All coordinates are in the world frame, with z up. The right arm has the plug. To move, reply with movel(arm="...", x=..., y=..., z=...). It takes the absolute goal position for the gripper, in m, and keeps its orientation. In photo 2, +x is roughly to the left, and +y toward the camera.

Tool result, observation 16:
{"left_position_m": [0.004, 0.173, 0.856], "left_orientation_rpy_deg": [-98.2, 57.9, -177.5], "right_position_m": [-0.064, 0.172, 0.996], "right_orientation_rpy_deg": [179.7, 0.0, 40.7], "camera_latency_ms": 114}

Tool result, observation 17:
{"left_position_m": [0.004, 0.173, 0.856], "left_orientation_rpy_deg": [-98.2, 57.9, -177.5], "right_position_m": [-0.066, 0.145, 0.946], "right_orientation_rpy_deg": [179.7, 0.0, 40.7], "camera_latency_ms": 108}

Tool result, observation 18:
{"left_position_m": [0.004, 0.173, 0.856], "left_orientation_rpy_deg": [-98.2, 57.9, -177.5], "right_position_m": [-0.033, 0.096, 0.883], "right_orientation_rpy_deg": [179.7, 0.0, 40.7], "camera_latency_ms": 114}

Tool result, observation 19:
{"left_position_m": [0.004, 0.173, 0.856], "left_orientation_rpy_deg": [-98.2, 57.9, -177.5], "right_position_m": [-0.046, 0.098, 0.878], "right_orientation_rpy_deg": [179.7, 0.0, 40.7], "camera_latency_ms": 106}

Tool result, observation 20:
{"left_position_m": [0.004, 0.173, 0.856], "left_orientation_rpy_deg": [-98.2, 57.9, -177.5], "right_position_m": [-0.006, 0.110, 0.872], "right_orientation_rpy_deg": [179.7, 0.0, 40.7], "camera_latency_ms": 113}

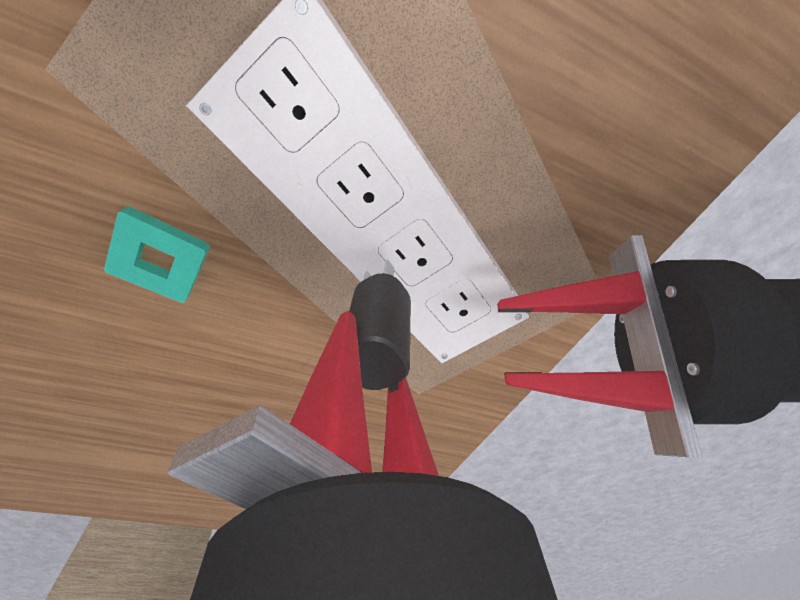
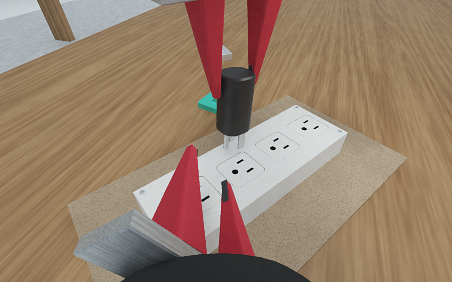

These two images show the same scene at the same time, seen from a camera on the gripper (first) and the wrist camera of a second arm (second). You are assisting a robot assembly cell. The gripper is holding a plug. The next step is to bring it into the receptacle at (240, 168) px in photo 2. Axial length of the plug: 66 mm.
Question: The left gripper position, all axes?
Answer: [0.004, 0.173, 0.856]

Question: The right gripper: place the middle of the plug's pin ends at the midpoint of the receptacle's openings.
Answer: movel(arm="right", x=-0.015, y=0.126, z=0.861)

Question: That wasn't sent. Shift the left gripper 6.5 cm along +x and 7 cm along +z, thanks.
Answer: movel(arm="left", x=0.069, y=0.173, z=0.926)

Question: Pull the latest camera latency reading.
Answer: 113 ms
